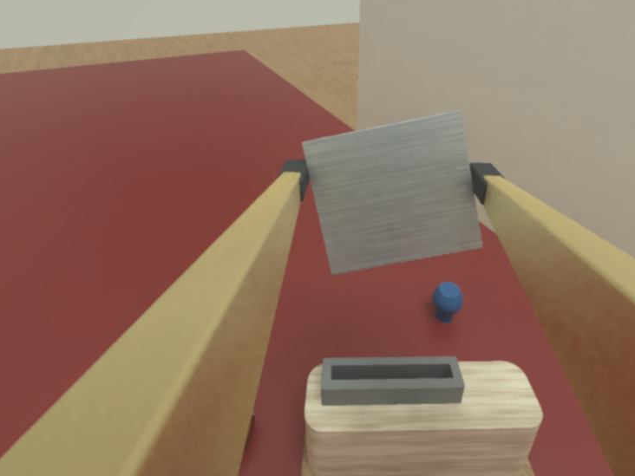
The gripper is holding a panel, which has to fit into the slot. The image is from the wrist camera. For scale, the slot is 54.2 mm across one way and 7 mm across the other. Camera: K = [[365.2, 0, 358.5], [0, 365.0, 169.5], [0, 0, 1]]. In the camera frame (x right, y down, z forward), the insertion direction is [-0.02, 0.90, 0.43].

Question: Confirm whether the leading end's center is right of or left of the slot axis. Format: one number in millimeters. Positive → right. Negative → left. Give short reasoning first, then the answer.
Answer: Leading end at (405, 258), slot at (391, 371)
Gap along the axis ≈ 68.4 mm
Pushed straight in, it lands at (393, 385)
Its miss has a component of 3.1 px right
Scale that way ≈ 2.31 px/mm
Offset = 3.1 / 2.31 = 1.3 mm
Answer: 1.3
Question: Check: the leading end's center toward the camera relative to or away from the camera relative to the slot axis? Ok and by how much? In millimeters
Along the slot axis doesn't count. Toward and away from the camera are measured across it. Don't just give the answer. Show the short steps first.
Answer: Leading end at (405, 258), slot at (391, 371)
Gap along the axis ≈ 68.4 mm
Pushed straight in, it lands at (393, 385)
Its miss has a component of 13.2 px toward the camera
Scale that way ≈ 2.12 px/mm
Offset = 13.2 / 2.12 = 6.2 mm
Answer: toward, 6.2 mm
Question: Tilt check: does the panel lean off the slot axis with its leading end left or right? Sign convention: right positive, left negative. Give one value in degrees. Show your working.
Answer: Leading end at (405, 258)
30 mm back along its center line: (389, 176)
If it were straight, that would be at (413, 182)
The difference has a component of 24.5 px left
At about 3.07 px/mm, that's 24.5 / 3.07 = 8.0 mm
Its back end leans asin(8.0 / 30) = 15° that way, so its leading end points right
Answer: 15
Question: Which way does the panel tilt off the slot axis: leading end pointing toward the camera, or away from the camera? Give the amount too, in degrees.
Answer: toward, 15 degrees
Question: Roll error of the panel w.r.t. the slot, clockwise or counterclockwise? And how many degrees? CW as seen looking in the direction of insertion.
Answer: clockwise, 2 degrees
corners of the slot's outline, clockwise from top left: (331, 365), (449, 363), (453, 378), (330, 379)
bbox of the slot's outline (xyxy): [330, 363, 453, 379]
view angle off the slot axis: 36 degrees
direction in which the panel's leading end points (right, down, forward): [0.20, 0.97, 0.14]
